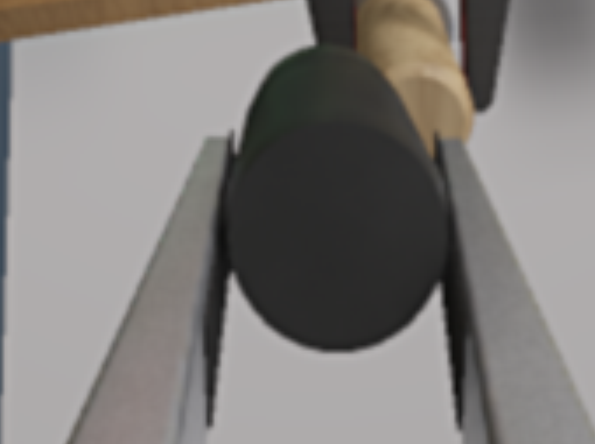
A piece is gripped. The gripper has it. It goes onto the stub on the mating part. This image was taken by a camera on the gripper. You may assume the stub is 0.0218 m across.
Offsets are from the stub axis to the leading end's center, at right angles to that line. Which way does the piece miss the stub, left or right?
left
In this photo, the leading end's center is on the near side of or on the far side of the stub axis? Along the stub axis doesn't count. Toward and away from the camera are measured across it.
near side
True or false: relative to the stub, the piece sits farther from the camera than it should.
False
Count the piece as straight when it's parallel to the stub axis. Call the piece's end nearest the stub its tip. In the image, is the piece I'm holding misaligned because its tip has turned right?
No
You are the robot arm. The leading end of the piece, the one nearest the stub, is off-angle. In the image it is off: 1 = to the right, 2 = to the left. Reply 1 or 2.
2
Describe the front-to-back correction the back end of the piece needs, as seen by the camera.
Leaning away from the camera
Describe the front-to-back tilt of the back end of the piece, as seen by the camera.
Leaning toward the camera
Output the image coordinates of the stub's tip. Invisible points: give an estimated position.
[418, 121]
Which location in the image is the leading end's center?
[324, 121]
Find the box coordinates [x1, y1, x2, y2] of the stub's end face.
[372, 76, 464, 166]
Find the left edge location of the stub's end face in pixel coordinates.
[372, 127]
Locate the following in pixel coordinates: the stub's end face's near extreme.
[413, 76]
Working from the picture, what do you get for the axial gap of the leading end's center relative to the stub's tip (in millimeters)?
3.3 mm
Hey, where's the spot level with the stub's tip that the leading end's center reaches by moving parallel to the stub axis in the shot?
[324, 114]
